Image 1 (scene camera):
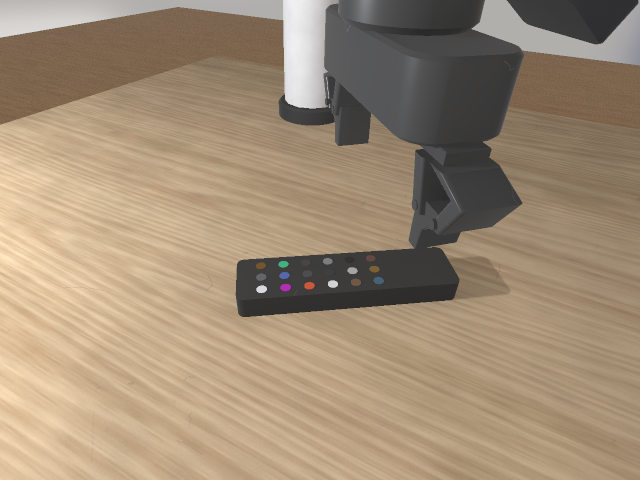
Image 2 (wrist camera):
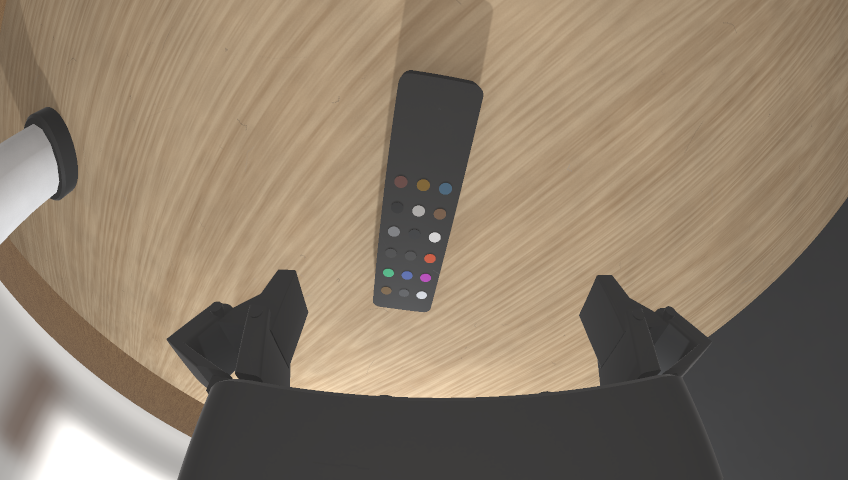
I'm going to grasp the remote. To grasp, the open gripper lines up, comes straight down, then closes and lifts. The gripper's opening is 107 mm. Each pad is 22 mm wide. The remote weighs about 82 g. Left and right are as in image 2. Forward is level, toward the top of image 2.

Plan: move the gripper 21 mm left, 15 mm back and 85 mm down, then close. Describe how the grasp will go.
It's held firmly, and lifts cleanly.
